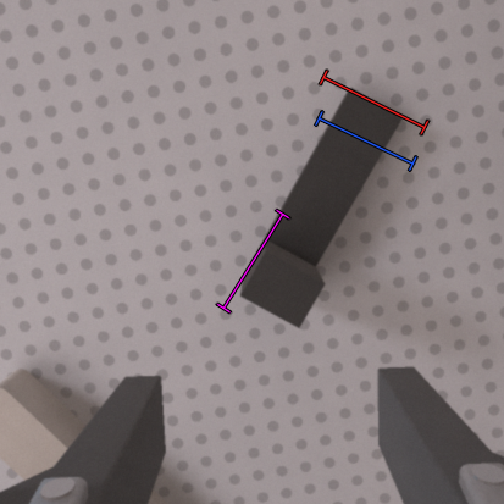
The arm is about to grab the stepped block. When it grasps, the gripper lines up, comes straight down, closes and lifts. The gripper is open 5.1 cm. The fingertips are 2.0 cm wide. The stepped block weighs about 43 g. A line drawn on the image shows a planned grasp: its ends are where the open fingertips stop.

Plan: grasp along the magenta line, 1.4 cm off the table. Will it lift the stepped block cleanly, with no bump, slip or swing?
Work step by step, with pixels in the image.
Open fingertips: [223, 308] and [282, 214]
Way in: clear.
The fingers overlap it by 3.1 cm from their tips.
Width at the pads: 2.0 cm
Once gripped, the pads press on it head-on.
Weight: about 43 g
Center of mass: [305, 229], 2.5 cm horizontally from the middle of where it's gripped
The pads can hold that.
Answer: Yes
